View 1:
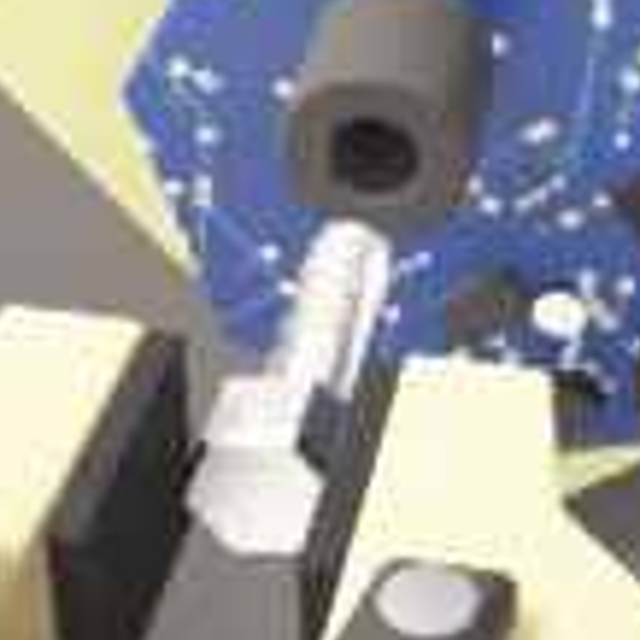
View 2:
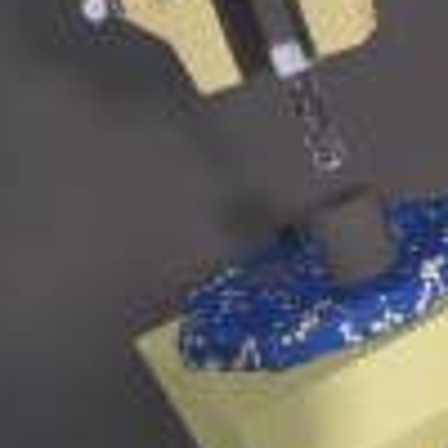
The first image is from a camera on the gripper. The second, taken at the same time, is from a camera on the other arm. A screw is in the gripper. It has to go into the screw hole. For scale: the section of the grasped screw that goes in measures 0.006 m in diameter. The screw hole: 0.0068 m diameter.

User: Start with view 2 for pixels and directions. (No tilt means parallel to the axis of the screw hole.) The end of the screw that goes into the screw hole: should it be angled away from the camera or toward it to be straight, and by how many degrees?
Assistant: Toward the camera, 3°

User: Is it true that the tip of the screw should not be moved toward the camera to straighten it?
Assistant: No

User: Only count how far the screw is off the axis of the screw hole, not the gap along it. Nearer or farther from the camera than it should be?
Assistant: farther

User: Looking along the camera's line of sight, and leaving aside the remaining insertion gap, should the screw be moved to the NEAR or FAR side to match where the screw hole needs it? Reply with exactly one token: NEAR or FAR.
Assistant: NEAR

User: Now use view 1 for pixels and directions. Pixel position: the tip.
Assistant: x=352, y=256

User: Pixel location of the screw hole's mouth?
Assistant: x=373, y=161

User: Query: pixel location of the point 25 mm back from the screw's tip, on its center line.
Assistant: x=263, y=496

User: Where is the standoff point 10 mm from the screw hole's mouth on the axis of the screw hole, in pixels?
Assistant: x=348, y=244

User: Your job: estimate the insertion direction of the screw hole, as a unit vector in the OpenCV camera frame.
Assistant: [0.04, -0.58, 0.82]

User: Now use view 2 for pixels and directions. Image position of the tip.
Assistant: x=332, y=163

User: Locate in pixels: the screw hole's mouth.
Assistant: x=335, y=198

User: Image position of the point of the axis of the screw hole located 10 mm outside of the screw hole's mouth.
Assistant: x=316, y=149

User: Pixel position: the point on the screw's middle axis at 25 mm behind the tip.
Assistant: x=286, y=40

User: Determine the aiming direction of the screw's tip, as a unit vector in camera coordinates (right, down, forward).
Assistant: [0.35, 0.89, 0.28]

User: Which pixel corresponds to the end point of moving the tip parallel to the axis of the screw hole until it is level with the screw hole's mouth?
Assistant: x=343, y=190

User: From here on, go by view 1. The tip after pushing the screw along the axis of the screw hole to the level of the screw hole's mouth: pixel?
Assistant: x=366, y=209
